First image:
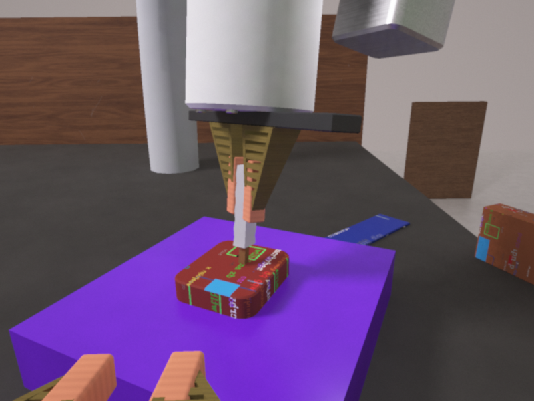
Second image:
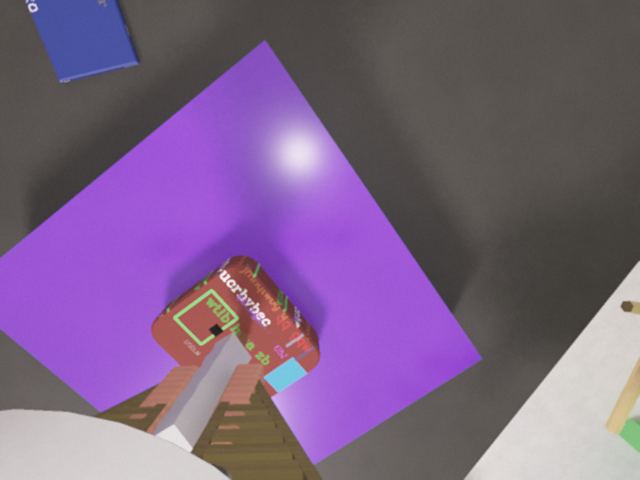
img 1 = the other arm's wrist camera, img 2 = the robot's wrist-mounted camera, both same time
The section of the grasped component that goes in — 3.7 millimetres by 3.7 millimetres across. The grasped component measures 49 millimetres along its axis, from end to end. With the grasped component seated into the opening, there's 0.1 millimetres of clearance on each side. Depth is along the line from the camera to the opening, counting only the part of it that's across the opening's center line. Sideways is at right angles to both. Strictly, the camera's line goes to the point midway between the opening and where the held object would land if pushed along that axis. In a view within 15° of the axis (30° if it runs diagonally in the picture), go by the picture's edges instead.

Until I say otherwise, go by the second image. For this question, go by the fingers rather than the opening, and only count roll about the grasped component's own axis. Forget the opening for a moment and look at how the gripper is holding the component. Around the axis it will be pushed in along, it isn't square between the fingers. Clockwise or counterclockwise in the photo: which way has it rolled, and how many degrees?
counterclockwise, 30 degrees
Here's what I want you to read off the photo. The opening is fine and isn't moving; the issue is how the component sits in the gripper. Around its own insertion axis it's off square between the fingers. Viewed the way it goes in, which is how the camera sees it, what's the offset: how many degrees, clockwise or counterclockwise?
30 degrees counterclockwise
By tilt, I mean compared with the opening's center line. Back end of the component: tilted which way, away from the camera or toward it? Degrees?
Toward the camera, 5°
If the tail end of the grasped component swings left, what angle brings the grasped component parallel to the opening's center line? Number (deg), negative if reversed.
-7
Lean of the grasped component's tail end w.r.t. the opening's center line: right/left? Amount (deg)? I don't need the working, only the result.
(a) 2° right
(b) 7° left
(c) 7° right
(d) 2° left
b
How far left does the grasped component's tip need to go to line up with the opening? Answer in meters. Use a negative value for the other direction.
0.009
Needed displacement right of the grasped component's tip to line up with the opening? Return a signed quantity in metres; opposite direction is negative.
-0.009
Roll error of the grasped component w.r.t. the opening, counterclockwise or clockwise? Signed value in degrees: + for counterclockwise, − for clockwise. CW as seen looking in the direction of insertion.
-4
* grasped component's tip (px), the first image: x=243, y=262
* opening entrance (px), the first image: x=240, y=255
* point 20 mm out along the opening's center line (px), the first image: x=239, y=220
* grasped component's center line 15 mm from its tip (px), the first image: x=244, y=234
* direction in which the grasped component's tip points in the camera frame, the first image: [-0.06, 0.98, 0.20]
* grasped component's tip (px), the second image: x=241, y=336
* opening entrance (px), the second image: x=216, y=330
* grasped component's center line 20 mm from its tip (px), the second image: x=223, y=367
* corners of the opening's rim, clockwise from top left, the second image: x=208, y=329, x=216, y=323, x=224, y=331, x=215, y=337
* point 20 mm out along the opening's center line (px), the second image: x=198, y=367
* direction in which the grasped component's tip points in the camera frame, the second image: [0.02, -0.15, 0.99]
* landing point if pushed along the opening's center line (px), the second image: x=242, y=335
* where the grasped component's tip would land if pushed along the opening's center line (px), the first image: x=243, y=263
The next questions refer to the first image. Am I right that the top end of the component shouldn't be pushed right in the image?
Yes
